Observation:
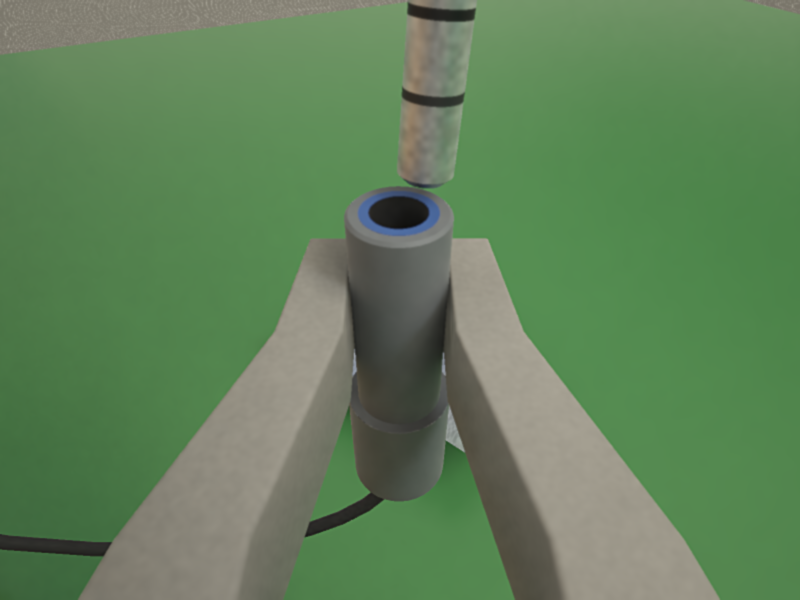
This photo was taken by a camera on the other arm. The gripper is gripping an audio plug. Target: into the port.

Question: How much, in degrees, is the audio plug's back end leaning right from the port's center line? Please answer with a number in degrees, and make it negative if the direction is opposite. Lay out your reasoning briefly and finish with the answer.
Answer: Leading end at (424, 180)
10 mm back along its center line: (433, 87)
If it were straight, that would be at (427, 90)
The difference has a component of 6.3 px right
At about 9.96 px/mm, that's 6.3 / 9.96 = 0.6 mm
Its back end leans asin(0.6 / 10) = 3° that way, so its leading end points left
Answer: 3

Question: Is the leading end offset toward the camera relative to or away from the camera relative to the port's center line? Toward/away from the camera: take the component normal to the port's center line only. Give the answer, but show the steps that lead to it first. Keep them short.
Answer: Leading end at (424, 180), port at (398, 212)
Gap along the axis ≈ 2.1 mm
Pushed straight in, it lands at (423, 197)
Its miss has a component of 15.6 px away from the camera
Scale that way ≈ 4.74 px/mm
Offset = 15.6 / 4.74 = 3.3 mm
Answer: away

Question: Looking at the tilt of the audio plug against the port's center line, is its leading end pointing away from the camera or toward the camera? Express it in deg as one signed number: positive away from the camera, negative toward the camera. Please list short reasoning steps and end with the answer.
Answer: If it were straight, the audio plug would be seen about 61° from end-on
It's seen about 67° from end-on
Its back end leans 67 - 61 = 6° away from the camera, so its leading end points toward the camera
Answer: -6
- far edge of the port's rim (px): (399, 196)
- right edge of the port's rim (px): (429, 212)
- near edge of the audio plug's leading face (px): (424, 188)
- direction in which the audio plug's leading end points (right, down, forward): [-0.06, 0.80, 0.59]
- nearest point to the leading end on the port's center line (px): (398, 195)
